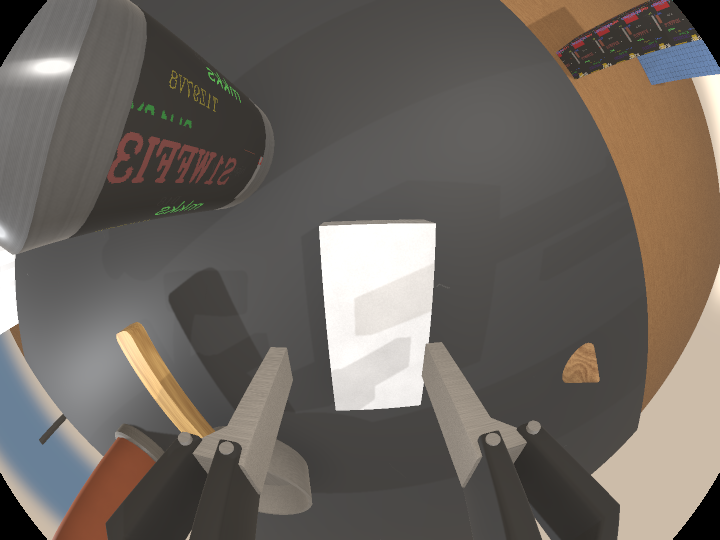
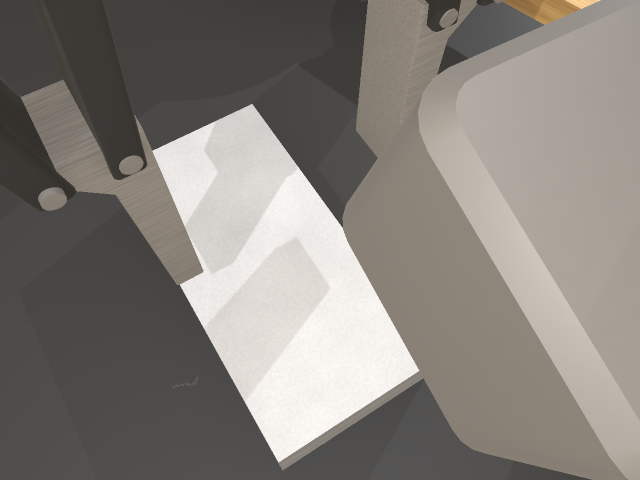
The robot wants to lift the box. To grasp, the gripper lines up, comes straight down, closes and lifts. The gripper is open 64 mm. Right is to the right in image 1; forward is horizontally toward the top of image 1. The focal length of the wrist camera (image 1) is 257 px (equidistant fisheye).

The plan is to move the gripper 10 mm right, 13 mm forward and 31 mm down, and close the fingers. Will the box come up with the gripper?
Yes

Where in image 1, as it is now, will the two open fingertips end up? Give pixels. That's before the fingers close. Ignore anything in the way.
(316, 313) and (428, 309)

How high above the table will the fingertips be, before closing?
8 mm

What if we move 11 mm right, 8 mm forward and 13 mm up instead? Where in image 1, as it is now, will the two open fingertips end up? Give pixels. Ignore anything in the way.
(307, 370) and (457, 361)

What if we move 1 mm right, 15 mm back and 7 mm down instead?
(298, 379) and (419, 375)

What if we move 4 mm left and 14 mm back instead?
(287, 386) and (413, 383)
